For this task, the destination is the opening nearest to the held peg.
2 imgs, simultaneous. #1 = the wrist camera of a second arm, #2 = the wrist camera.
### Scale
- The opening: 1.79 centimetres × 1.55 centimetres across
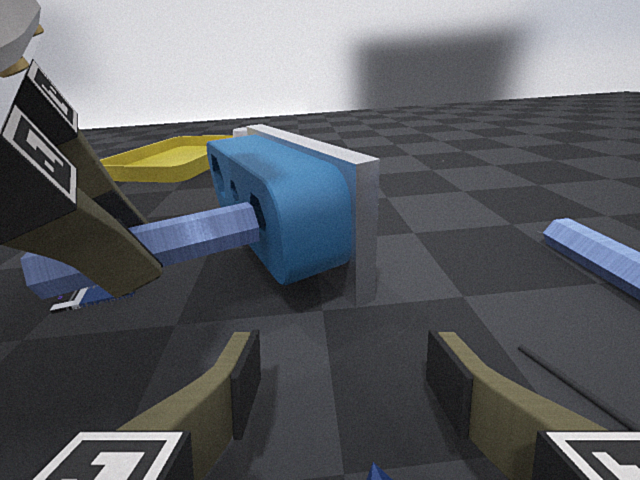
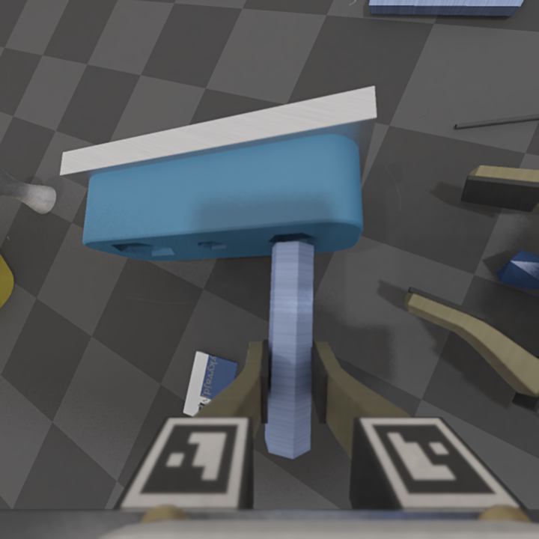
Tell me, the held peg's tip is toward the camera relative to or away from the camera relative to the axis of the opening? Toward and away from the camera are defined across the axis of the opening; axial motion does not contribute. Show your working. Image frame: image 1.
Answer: Image 1: tip at (253, 221), opening at (257, 214)
Image 2: tip at (292, 246), opening at (292, 240)
Let g be the gap along the axis, d the offset away from image 1's camera, and s the offset downward in image 1
s ≈ 1.9 mm
In image 1 it looks 2.2 mm out along the axis: 0.97 g + 0.25 d = 2.2
In image 2 it looks 0.0 mm across the axis (right is positive): -0.84 d + 0.54 s = 0.0
Solving: g = 2.0 mm, d = 1.2 mm
=> away
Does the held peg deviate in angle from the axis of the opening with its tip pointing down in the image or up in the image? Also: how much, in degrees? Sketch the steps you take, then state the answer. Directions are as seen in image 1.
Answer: Tip at (253, 221)
50 mm back along its center line: (98, 259)
If it were straight, that would be at (97, 262)
The difference has a component of 2.8 px up in the image
At about 3.25 px/mm, that's 2.8 / 3.25 = 0.9 mm
Its tail end leans asin(0.9 / 50) = 1° that way, so its tip points down in the image
=> 1° down
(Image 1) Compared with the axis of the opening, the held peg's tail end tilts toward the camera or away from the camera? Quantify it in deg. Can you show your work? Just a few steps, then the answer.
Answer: If it were straight, the held peg would be seen about 77° from end-on
It's seen about 79° from end-on
Its tail end leans 79 - 77 = 2° away from the camera, so its tip points toward the camera
=> 2° away
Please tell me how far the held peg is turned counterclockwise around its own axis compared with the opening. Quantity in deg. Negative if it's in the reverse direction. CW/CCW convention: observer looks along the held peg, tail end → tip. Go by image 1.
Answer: 5
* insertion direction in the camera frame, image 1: [0.87, -0.28, 0.41]
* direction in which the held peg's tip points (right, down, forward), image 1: [0.89, -0.26, 0.38]
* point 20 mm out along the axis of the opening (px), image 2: (293, 296)
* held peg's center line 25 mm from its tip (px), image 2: (290, 316)
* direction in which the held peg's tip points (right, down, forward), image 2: [0.04, -0.99, 0.13]
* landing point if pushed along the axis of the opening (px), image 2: (292, 241)
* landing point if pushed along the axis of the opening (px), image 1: (258, 220)
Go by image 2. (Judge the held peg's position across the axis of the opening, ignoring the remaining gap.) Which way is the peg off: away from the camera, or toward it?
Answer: away
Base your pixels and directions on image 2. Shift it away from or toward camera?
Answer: Toward
